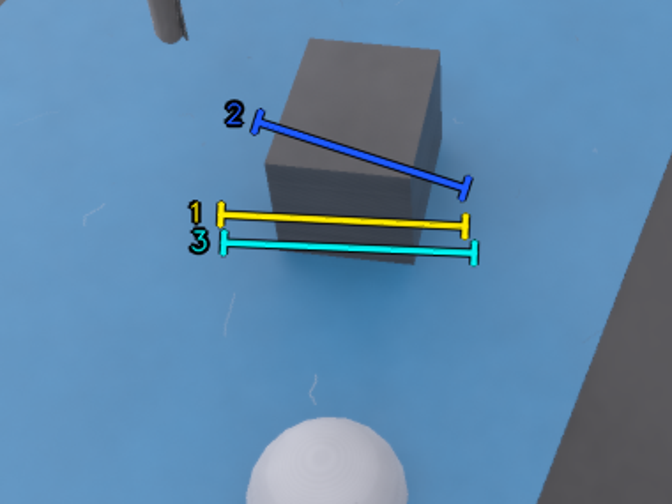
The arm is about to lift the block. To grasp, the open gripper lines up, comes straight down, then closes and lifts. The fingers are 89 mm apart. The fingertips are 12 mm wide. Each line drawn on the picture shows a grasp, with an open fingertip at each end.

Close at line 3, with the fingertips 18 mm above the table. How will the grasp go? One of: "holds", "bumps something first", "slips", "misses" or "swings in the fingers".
misses
